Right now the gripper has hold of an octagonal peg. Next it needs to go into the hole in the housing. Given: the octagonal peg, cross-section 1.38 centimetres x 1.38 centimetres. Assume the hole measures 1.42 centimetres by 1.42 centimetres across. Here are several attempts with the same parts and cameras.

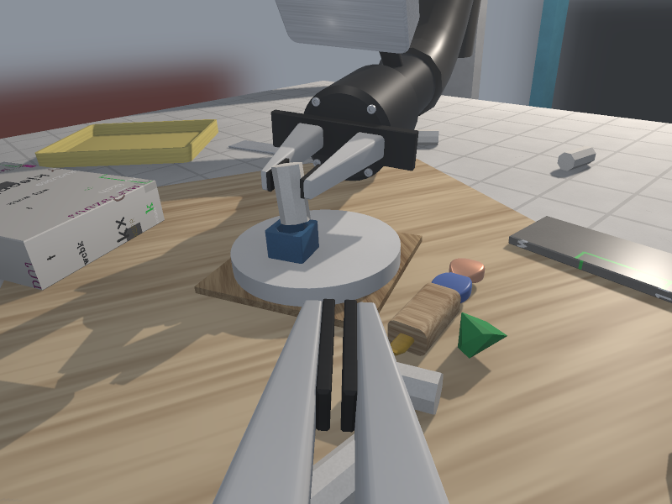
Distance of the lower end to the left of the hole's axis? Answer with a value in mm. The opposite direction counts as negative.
-2

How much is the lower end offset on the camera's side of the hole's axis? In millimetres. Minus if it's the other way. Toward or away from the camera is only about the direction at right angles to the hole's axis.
1

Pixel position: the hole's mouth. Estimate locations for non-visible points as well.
(291, 225)

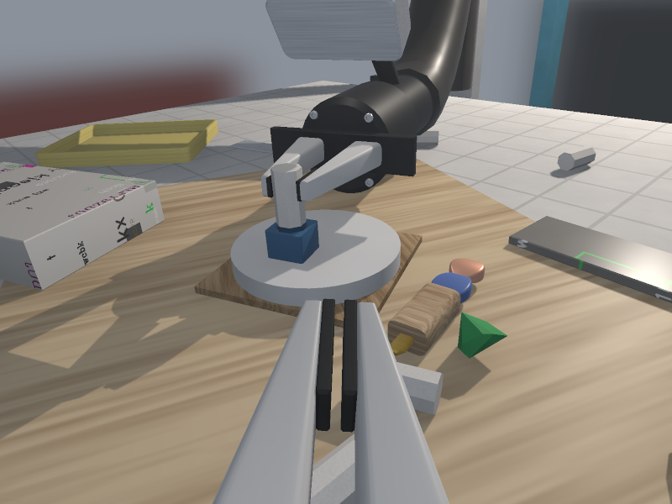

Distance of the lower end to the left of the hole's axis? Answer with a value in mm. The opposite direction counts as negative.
0

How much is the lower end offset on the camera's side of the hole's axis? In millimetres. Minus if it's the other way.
0

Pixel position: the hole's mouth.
(291, 225)

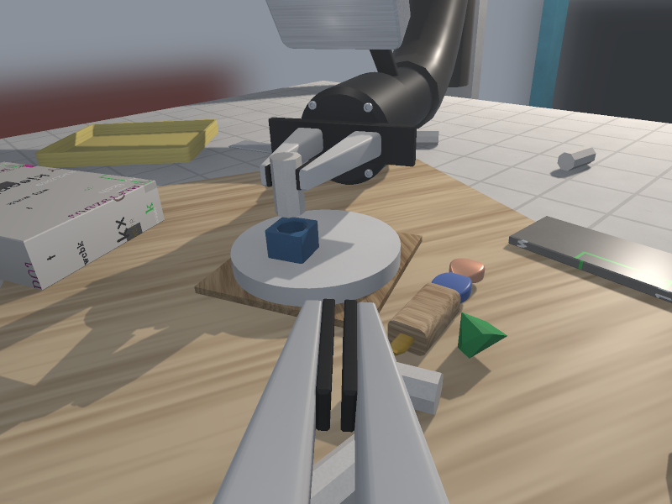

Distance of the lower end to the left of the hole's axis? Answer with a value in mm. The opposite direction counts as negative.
0

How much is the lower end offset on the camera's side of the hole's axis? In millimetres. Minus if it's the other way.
0

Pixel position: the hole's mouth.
(291, 225)

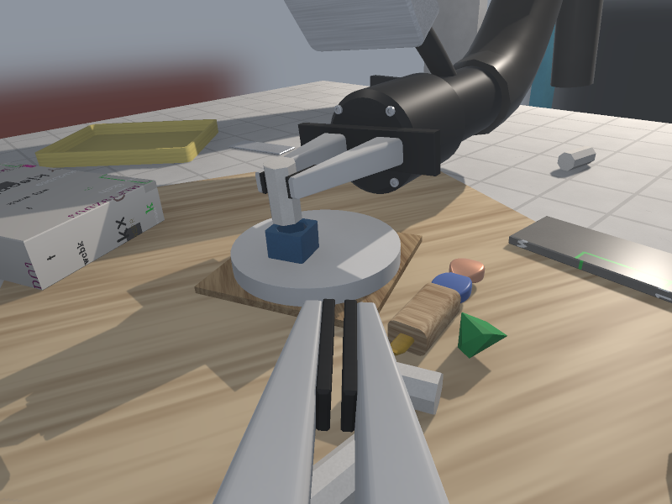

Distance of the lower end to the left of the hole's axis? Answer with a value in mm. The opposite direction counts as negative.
2

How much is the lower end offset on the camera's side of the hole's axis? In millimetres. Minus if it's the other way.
8

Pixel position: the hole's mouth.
(291, 225)
